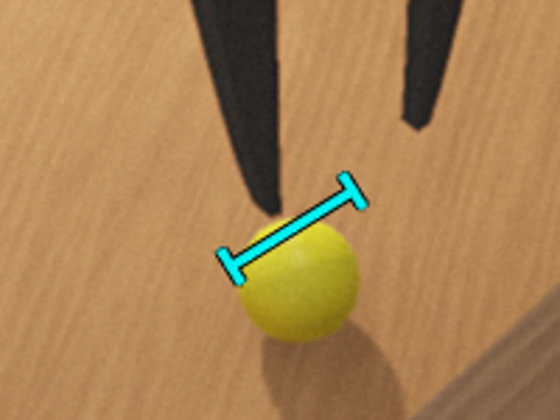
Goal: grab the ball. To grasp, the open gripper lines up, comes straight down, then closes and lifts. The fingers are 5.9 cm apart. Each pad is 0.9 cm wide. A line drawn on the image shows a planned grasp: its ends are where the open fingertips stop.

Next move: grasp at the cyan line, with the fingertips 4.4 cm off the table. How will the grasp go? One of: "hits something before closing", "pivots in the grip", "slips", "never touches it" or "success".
slips
